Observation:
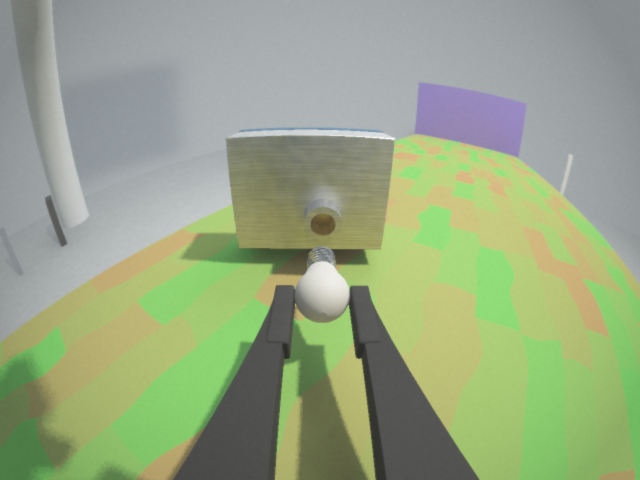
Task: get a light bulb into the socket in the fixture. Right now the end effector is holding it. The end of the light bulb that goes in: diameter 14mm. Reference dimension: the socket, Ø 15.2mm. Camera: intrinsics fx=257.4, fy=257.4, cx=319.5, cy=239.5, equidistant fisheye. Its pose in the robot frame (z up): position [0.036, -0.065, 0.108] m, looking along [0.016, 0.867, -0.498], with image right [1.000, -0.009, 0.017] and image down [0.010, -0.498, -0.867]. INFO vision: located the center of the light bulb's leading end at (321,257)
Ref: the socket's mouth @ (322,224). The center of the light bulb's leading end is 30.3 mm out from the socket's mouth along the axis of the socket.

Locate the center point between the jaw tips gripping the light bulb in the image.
(322,294)

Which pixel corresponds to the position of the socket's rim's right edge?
(335,224)

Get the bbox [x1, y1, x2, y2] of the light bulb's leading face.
[308, 246, 334, 267]

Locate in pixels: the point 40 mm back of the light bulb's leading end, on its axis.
(322,315)

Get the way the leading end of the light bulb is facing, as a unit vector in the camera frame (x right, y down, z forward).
[-0.01, -0.50, 0.87]

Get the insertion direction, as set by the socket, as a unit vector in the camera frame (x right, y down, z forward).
[-0.01, -0.50, 0.87]

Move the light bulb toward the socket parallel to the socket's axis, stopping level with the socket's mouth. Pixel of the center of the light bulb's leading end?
(320,229)

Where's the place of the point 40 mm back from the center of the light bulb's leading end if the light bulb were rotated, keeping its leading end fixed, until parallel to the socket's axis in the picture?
(322,315)

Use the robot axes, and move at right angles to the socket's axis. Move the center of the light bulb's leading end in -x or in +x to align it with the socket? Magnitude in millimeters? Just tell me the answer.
+x, 1 mm

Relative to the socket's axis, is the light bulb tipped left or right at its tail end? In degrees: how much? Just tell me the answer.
0°

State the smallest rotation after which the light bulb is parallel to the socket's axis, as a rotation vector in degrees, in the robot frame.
[0, 0, 0]

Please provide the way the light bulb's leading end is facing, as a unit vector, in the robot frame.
[0.00, 1.00, 0.00]

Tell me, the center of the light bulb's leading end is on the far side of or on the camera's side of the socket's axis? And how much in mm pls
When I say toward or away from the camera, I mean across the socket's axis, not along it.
far side, 3 mm

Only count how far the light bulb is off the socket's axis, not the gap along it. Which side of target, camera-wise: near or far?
Far.

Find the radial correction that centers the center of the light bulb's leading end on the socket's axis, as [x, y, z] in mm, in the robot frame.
[1.3, 0.0, 3.1]
